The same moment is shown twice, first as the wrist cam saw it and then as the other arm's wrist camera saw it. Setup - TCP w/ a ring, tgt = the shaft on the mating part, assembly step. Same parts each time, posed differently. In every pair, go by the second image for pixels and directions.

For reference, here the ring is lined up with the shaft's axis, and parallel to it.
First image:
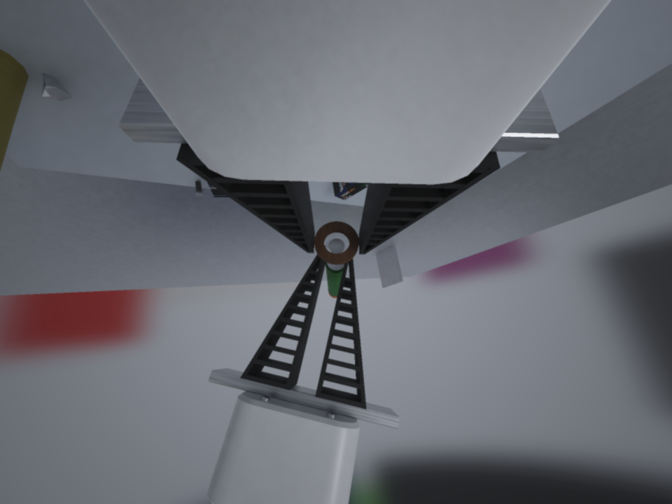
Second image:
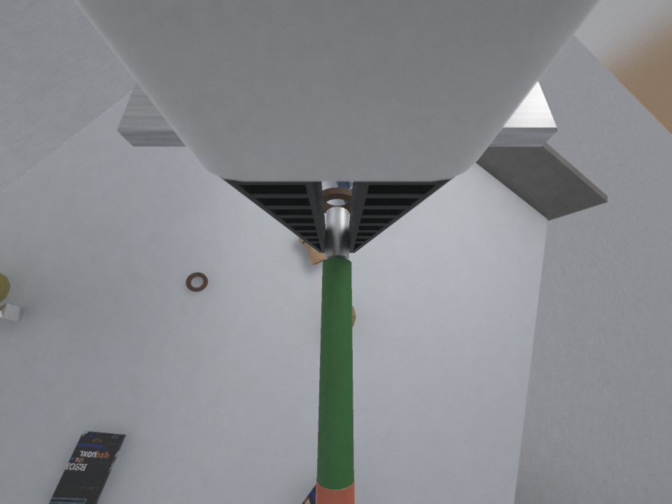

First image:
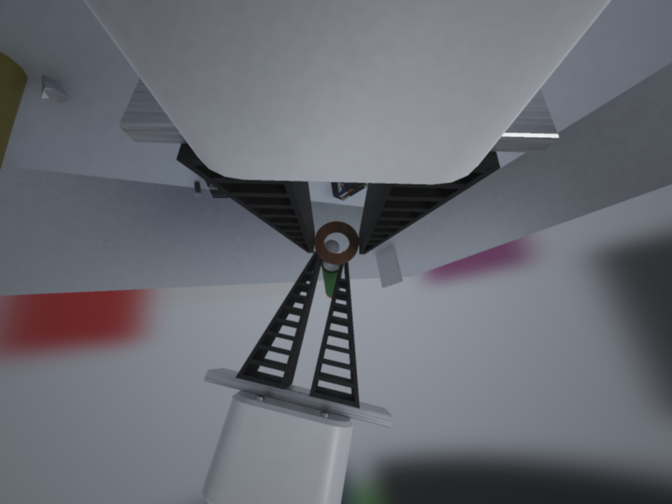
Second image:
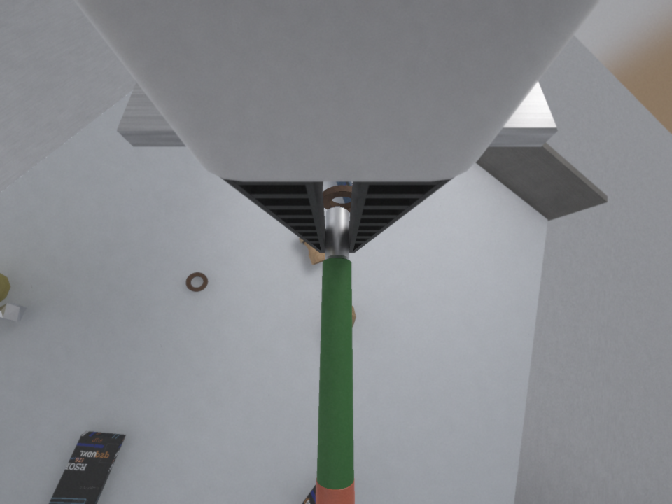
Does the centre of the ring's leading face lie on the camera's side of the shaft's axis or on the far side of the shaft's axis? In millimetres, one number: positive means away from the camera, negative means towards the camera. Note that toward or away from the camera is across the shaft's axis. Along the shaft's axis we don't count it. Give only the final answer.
0.8

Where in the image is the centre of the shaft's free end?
[337, 210]

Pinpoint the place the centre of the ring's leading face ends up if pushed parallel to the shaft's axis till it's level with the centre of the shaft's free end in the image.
[342, 210]

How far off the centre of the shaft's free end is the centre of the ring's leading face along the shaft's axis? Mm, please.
5.3 mm

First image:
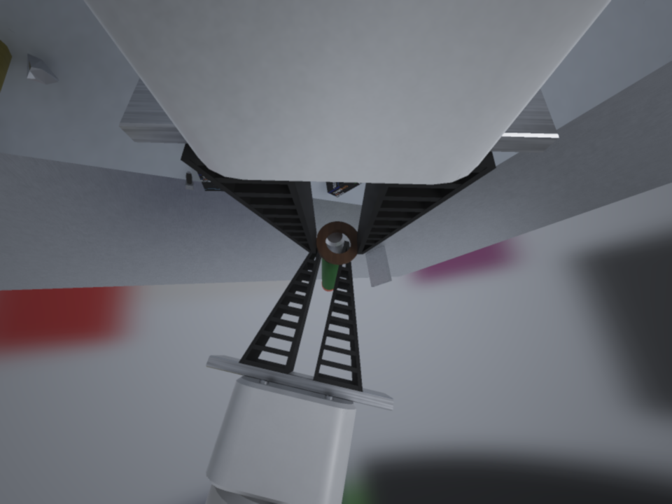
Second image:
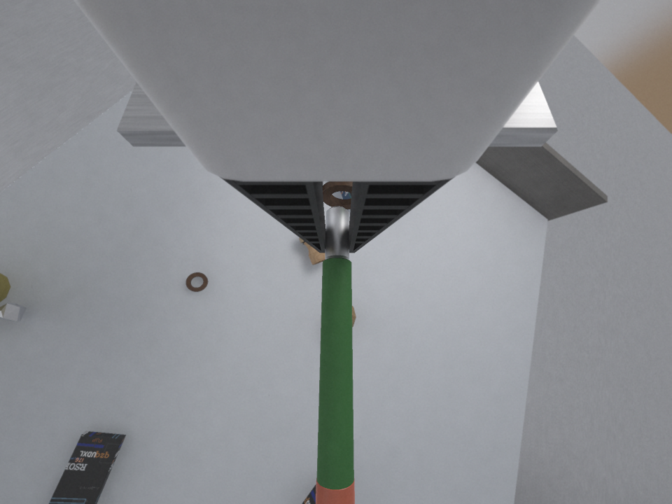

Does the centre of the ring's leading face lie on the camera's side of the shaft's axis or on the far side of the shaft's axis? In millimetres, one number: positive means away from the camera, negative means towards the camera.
-7.0

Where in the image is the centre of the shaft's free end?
[337, 210]

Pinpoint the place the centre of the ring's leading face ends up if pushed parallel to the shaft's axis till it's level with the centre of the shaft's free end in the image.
[343, 204]

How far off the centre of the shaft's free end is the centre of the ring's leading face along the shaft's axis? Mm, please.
4.1 mm

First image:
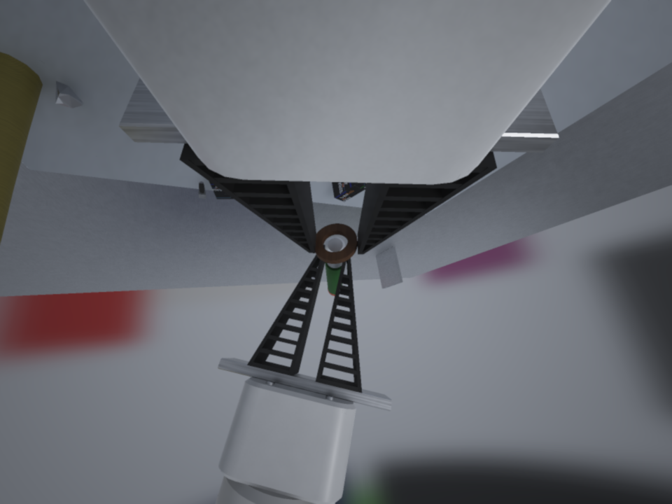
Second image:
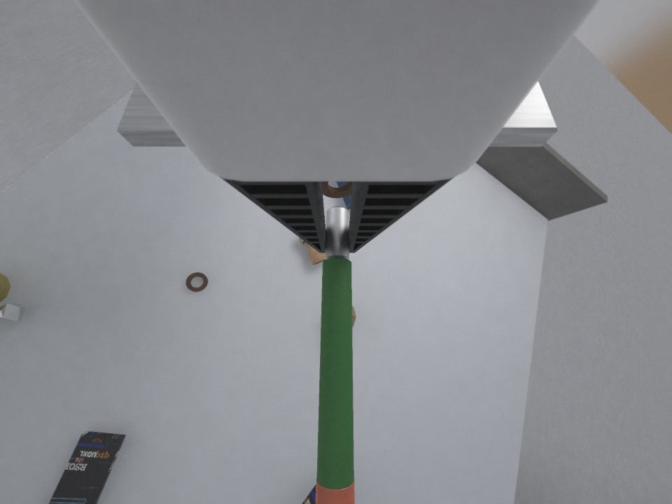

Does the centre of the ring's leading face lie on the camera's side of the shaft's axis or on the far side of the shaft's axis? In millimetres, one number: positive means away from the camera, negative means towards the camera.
-6.0

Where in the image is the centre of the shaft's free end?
[337, 210]

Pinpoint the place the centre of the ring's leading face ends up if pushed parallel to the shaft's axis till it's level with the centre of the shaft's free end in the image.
[340, 205]

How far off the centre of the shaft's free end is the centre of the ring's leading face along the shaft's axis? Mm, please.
15.0 mm

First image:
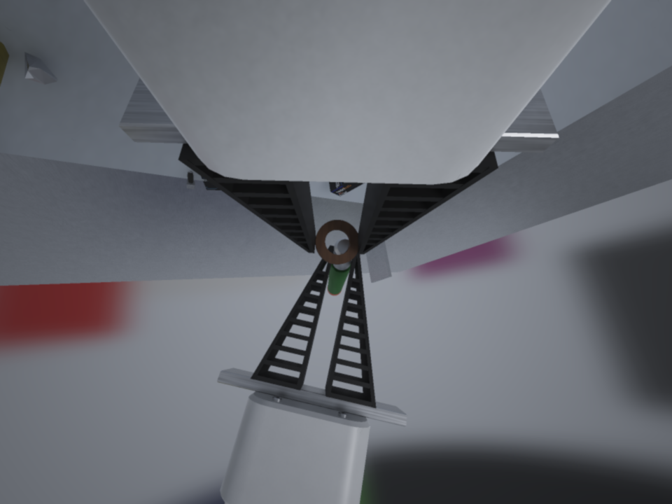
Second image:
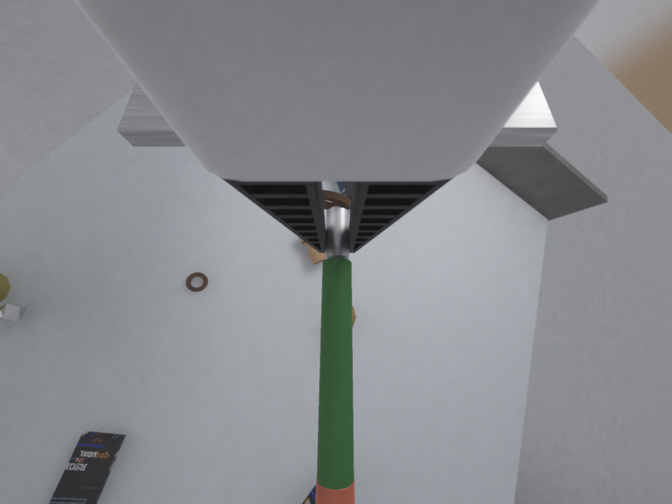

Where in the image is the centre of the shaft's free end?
[337, 210]

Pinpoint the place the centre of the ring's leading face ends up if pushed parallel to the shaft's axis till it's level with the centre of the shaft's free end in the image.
[328, 210]

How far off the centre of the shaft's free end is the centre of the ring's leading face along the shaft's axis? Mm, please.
3.8 mm

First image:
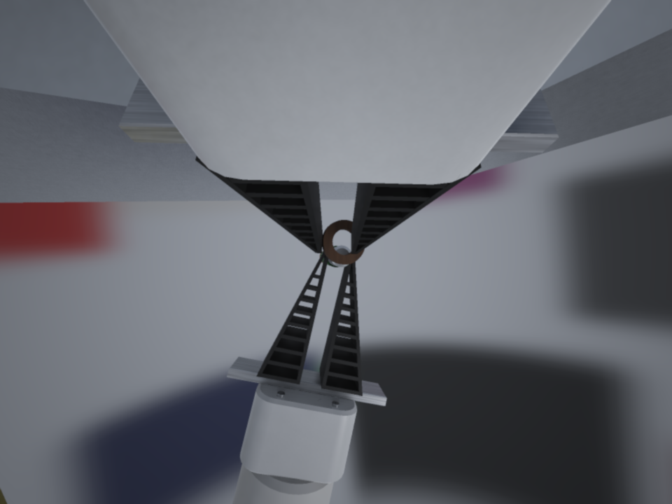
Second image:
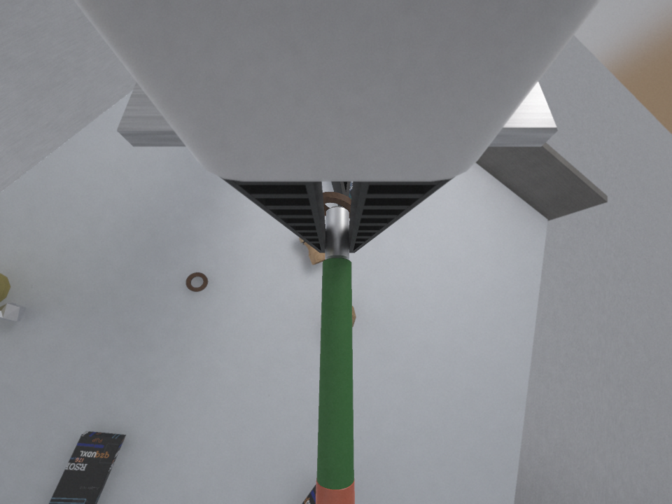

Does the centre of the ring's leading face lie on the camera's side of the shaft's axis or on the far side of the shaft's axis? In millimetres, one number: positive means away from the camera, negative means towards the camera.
8.3

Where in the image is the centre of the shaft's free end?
[337, 210]

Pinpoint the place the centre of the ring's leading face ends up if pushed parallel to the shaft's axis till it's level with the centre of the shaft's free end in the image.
[334, 216]

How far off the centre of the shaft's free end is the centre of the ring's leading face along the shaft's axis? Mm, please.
4.8 mm
